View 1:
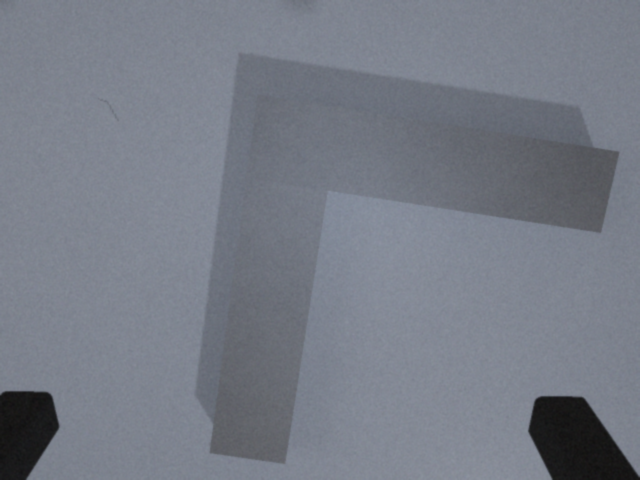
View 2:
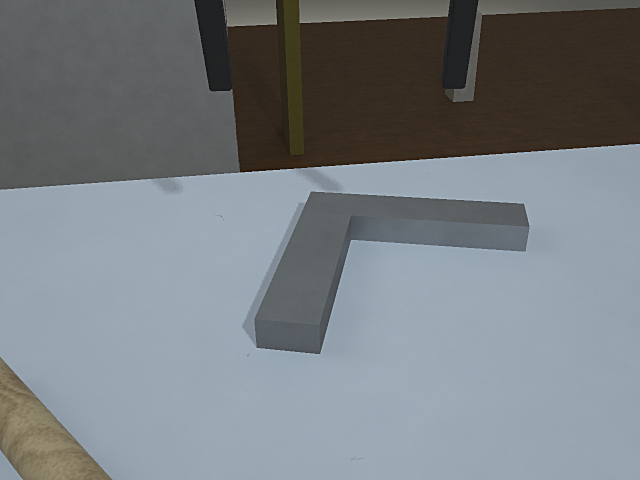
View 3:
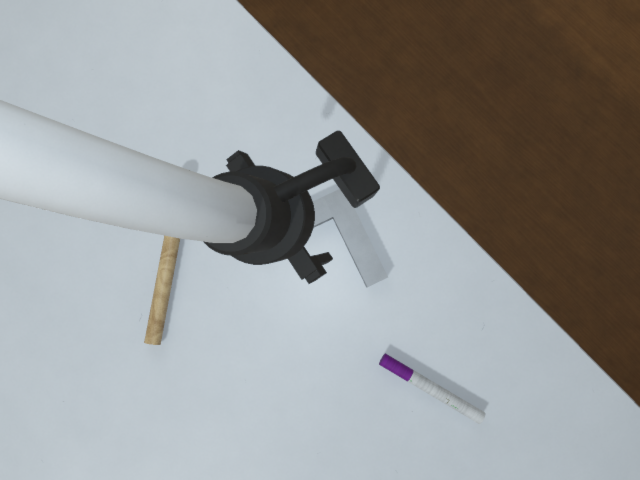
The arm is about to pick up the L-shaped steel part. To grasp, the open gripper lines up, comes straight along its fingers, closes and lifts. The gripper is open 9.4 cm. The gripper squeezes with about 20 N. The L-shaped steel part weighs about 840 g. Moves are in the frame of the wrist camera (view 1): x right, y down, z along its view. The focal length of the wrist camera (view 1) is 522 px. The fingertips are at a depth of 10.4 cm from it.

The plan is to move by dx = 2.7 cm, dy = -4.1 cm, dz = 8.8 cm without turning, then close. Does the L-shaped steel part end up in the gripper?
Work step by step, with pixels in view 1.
Open fingertips: (250, 221) and (505, 224)
Their height above the table: 1.0 cm
Way in: a finger hits the L-shaped steel part at (237, 240).
Answer: No

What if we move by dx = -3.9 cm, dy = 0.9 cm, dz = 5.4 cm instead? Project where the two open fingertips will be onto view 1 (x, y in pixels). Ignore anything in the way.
(15, 380) and (327, 383)

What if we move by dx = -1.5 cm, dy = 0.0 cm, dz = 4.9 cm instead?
(89, 355) and (411, 358)

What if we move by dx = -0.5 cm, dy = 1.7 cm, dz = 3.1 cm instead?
(98, 435) and (462, 438)

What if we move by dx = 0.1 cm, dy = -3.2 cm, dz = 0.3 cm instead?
(73, 247) and (530, 252)
